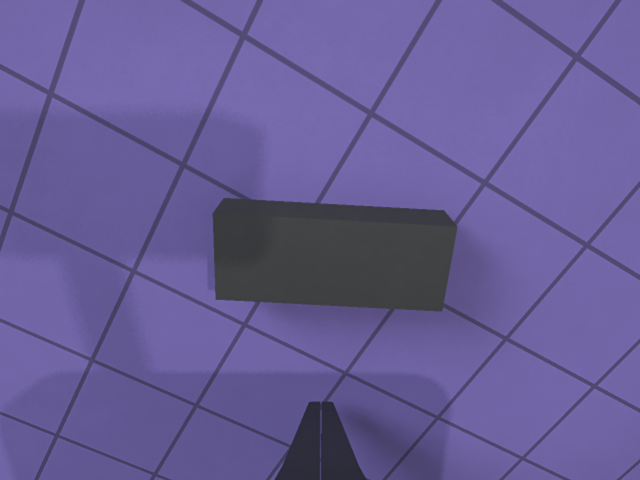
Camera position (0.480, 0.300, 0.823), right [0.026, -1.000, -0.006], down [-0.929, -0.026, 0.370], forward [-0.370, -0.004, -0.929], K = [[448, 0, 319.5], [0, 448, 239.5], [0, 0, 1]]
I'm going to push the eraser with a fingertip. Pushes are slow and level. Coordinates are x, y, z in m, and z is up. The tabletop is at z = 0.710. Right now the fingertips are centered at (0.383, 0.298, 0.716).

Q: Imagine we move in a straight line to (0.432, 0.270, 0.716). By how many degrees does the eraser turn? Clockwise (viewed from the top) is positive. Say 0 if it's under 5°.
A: -22
